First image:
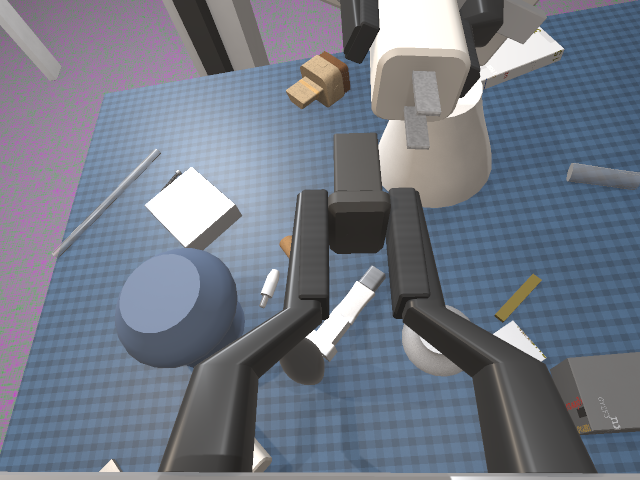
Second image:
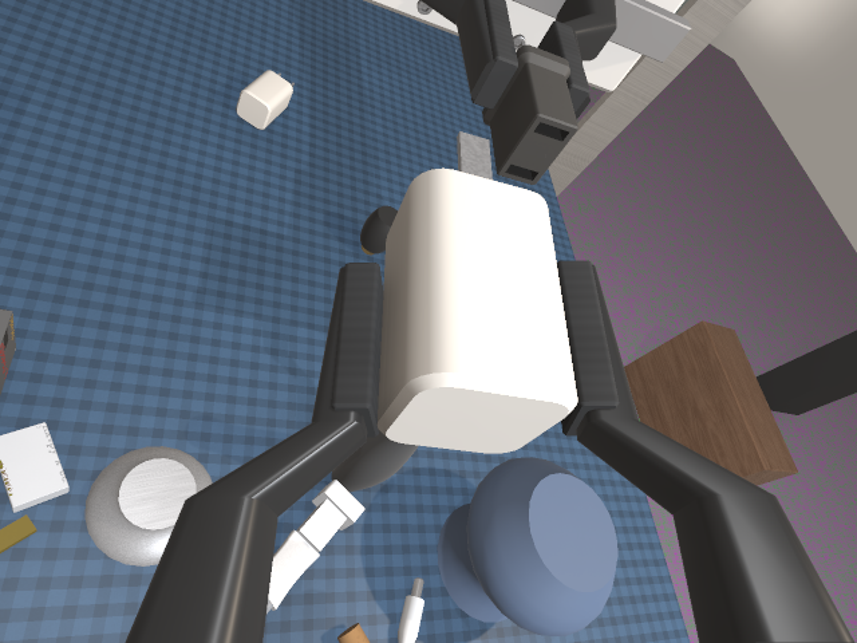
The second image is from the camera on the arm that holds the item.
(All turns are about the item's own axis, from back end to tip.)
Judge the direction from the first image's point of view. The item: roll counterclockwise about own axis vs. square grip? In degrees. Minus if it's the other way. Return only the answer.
20.3
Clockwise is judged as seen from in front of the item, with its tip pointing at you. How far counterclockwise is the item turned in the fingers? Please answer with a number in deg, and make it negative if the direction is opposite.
20.3
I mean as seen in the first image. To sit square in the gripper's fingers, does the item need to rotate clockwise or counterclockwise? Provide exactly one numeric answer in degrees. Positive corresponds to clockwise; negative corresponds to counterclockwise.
20.3
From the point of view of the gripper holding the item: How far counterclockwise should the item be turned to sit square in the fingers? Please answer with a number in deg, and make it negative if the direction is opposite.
20.3
